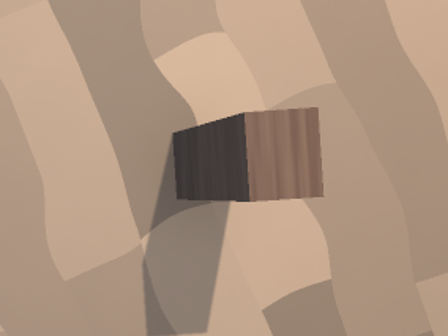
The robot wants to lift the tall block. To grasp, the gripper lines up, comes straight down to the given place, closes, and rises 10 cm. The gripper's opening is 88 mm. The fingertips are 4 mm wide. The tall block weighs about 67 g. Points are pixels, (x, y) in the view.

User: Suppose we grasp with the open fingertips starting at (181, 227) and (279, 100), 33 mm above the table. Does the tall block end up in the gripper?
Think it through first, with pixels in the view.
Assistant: Way in: clear.
The fingers overlap it by 47 mm from their tips.
Width at the pads: 52 mm
Once gripped, the pads press on it head-on.
Weight: about 67 g
Center of mass: (236, 160), 2 mm horizontally from the middle of where it's gripped
The pads can hold that.
Answer: Yes
